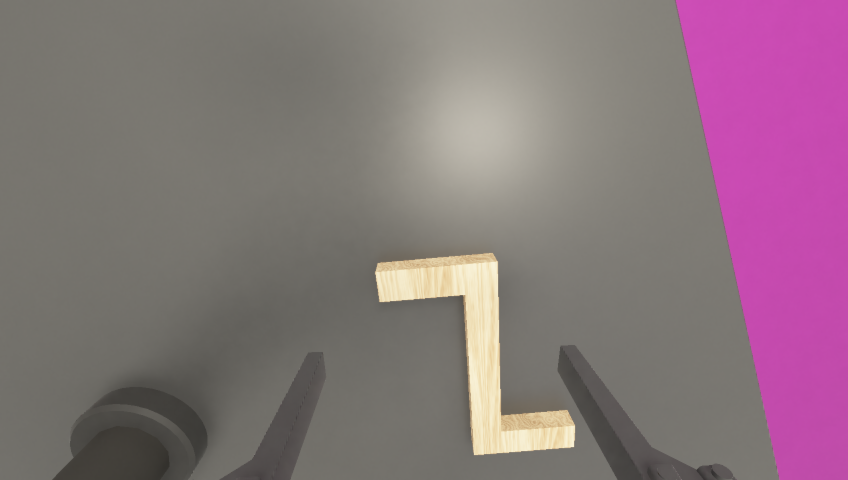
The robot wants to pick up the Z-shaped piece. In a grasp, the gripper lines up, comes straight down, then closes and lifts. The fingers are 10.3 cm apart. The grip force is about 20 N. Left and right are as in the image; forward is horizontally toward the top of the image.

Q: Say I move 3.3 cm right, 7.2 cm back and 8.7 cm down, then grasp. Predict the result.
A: It's held firmly, and lifts cleanly.
